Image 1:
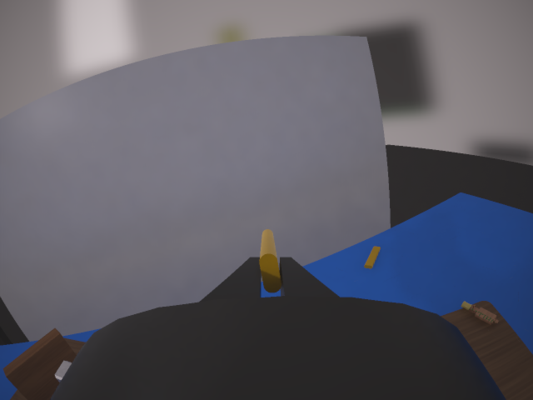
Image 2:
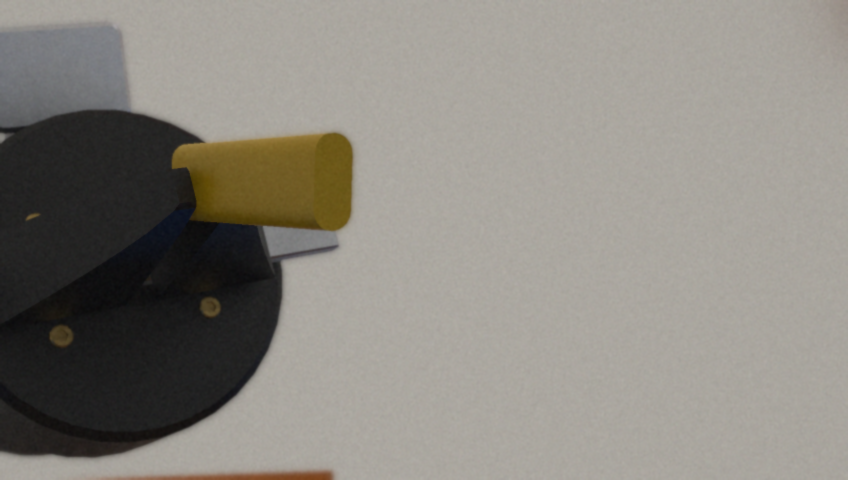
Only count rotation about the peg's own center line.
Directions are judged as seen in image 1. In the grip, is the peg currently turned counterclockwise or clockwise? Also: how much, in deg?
counterclockwise, 9°
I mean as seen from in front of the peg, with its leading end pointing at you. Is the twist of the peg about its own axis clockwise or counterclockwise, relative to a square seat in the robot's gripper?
clockwise
